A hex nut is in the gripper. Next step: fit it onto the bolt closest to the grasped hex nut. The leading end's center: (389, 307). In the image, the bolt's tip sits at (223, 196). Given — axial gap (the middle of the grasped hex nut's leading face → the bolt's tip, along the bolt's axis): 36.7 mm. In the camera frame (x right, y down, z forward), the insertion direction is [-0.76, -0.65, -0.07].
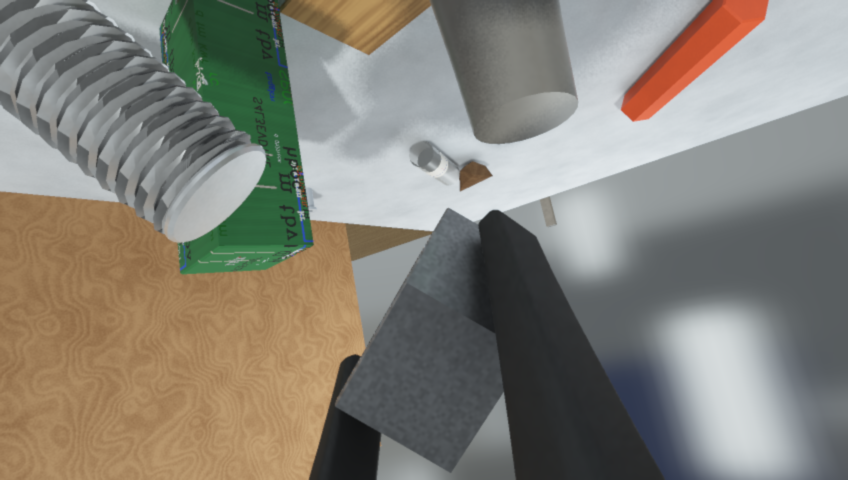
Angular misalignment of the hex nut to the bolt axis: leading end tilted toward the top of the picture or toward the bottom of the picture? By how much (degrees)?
9° down
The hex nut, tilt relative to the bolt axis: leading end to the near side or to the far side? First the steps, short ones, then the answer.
If it were straight, the hex nut would be seen about 96° from end-on
It's seen about 90° from end-on
Its rear end leans 96 - 90 = 6° to the near side, so its leading end points to the far side
Final answer: far side
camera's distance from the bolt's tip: 8.6 cm
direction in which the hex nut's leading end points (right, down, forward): [-0.87, -0.50, 0.00]
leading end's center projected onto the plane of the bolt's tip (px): (237, 181)
